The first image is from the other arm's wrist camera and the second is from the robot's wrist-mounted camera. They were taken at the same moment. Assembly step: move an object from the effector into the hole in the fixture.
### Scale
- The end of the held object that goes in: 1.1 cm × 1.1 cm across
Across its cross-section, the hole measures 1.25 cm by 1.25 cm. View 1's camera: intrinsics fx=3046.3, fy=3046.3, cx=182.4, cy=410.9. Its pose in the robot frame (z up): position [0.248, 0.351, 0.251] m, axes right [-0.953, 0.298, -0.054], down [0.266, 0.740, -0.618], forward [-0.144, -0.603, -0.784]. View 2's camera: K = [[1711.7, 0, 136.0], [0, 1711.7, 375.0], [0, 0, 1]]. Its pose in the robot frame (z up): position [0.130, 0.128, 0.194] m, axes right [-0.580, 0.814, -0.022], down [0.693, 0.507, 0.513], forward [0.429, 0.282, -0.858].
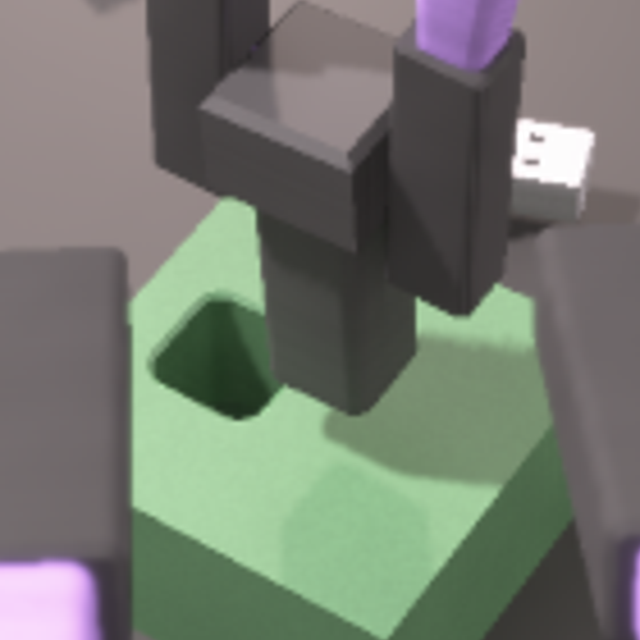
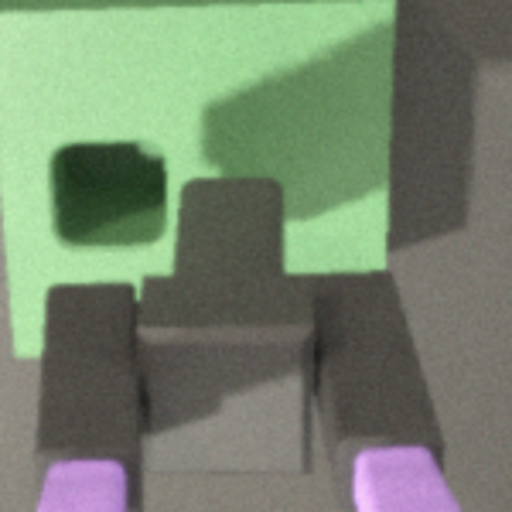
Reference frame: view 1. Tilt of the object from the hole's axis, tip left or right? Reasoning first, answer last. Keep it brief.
Tip at x=344, y=359
30 mm back along its center line: x=327, y=133
If it were straight, that would be at x=339, y=138
The difference has a component of 11.6 px left
At about 11.66 px/mm, that's 11.6 / 11.66 = 1.0 mm
Its back end leans asin(1.0 / 30) = 2° that way, so its tip points right
Answer: Right

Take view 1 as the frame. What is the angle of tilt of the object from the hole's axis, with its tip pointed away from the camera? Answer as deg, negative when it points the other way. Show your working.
If it were straight, the object would be seen about 39° from end-on
It's seen about 41° from end-on
Its back end leans 41 - 39 = 2° away from the camera, so its tip points towards the camera
Answer: -2

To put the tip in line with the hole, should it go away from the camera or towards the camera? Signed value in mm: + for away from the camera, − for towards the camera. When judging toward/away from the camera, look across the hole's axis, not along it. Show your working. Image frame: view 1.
View 1: tip at x=344, y=359, hole at x=230, y=354
View 2: tip at x=232, y=224, hole at x=110, y=197
Let g be the gap along the axis, d the offset away from view 1's camera, and s the offset to the right in view 1
s ≈ 10.8 mm
In view 1 it looks -1.2 mm out along the axis: 0.63 g + 0.77 d - 0.02 s = -1.2
In view 2 it looks 1.8 mm out along the axis: 0.42 g - 0.67 d - 0.61 s = 1.8
Solving: g = 7.8 mm, d = -7.6 mm
Answer: +7.6
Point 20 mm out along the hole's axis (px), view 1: x=221, y=217
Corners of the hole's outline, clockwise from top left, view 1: x=214, y=287, x=319, y=339, x=248, y=424, x=141, y=370
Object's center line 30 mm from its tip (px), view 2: x=227, y=368
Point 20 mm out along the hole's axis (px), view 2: x=103, y=281
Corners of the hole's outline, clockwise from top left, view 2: x=50, y=146, x=165, y=143, x=168, y=246, x=58, y=249
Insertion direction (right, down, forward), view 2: [0.02, -0.51, 0.86]
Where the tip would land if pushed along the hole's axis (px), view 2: x=230, y=193
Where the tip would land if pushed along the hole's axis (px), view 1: x=345, y=411

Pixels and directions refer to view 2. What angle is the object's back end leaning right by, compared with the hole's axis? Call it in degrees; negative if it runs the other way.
-2

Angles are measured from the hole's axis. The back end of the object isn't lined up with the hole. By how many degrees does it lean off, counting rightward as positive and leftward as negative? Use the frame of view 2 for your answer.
-2°
